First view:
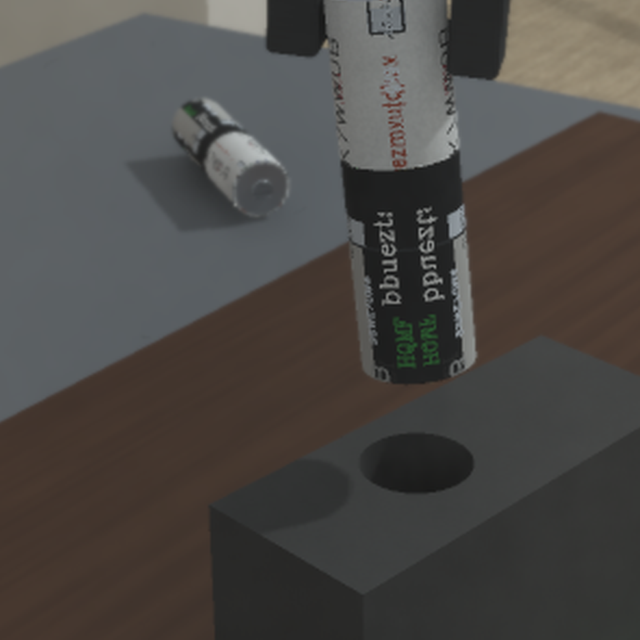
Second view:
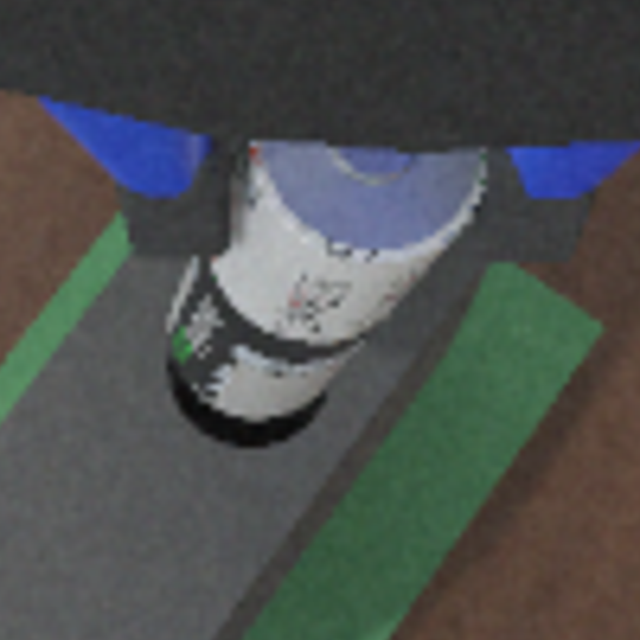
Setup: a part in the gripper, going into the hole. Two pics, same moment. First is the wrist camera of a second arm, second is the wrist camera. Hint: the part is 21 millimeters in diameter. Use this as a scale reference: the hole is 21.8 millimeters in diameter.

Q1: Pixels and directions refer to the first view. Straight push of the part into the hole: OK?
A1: Not yet. Tilt the part's upper end 5.6° right and 4.4° to the near side, pivoting on its leading end. Move the part 0.0015 m to the near side. Then push it straight in.
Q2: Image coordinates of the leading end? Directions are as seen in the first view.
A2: (419, 361)
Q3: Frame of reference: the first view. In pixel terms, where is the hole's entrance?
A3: (416, 462)
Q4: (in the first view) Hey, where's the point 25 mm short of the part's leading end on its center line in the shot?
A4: (407, 234)
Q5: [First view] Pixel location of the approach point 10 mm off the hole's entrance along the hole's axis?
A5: (417, 415)
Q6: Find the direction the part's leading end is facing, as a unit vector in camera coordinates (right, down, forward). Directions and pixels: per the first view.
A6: [0.07, 0.94, 0.33]
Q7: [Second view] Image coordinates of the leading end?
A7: (255, 333)
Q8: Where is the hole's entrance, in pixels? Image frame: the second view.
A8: (250, 368)
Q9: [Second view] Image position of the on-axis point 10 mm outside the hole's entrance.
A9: (252, 346)
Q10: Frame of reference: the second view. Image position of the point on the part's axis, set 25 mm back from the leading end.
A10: (287, 280)
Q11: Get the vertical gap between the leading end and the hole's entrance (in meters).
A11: 0.0205
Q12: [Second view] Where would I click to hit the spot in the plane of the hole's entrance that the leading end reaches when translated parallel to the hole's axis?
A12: (249, 379)
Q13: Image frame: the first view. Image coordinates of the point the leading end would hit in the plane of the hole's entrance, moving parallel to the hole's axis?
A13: (418, 458)
